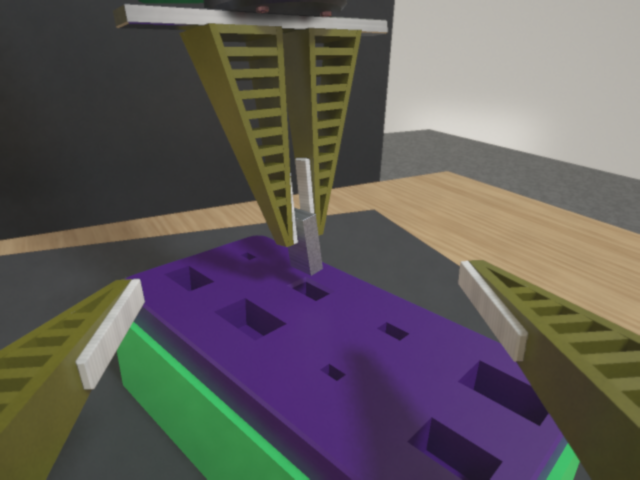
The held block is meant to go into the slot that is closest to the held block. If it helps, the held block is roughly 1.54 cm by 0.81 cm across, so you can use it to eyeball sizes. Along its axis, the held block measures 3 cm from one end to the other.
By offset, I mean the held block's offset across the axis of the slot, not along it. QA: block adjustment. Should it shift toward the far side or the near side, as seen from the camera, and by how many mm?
Near side, 2 mm

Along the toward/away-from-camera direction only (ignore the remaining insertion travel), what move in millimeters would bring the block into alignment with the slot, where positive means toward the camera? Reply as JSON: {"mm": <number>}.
{"mm": 2}

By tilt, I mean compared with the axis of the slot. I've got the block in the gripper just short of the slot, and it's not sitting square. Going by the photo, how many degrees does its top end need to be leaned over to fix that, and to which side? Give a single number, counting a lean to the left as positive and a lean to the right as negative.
-8°

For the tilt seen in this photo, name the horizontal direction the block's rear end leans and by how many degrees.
Left, 8°

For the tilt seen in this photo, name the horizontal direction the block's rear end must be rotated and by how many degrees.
Right, 8°

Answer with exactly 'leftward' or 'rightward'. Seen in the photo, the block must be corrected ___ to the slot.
rightward

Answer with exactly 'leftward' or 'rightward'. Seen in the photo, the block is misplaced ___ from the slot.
leftward

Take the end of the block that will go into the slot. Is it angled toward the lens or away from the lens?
Away from the lens

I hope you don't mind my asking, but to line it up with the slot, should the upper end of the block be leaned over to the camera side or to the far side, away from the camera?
Far side
